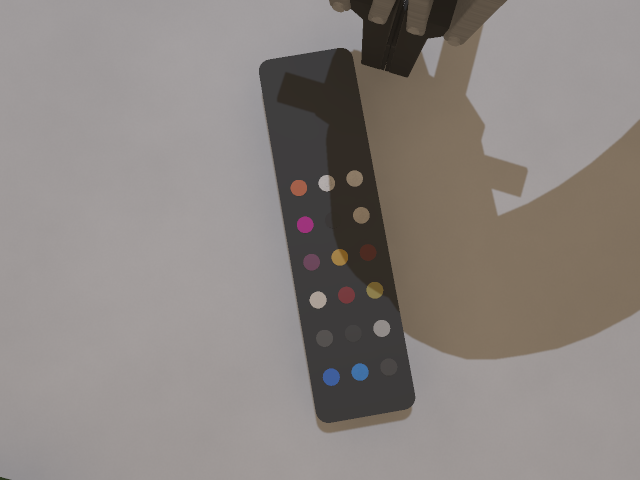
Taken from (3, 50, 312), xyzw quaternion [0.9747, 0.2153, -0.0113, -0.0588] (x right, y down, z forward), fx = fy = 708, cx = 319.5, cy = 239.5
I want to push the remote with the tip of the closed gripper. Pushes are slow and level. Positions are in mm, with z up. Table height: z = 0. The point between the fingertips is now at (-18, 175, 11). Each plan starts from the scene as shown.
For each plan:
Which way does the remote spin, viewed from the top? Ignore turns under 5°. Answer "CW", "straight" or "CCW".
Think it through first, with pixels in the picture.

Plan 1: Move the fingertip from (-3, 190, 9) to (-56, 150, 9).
Center of mass: (334, 231)
Path: (436, 33) to (290, 63)
Looking along the push, its line passes 78 mm right of the center of mass.
Pushing on the right turns it counterclockwise.
Answer: CCW

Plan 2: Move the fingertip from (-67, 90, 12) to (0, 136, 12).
Center of mass: (334, 231)
Path: (208, 173) to (394, 141)
Looking along the push, its line passes 34 mm left of the center of mass.
Pushing on the left turns it clockwise.
Answer: CW

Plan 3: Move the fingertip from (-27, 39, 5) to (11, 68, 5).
Center of mass: (334, 231)
Path: (242, 320) to (350, 295)
Looking along the push, its line passes 28 mm right of the center of mass.
Pushing on the right turns it counterclockwise.
Answer: CCW

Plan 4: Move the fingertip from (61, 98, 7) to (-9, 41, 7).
Center of mass: (334, 231)
Path: (485, 280) to (282, 332)
Looking along the push, its line passes 36 mm left of the center of mass.
Pushing on the left turns it clockwise.
Answer: CW

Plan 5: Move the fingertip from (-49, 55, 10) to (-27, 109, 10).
Center of mass: (334, 231)
Path: (210, 264) to (310, 171)
Looking along the push, its line passes 26 mm left of the center of mass.
Pushing on the left turns it clockwise.
Answer: CW
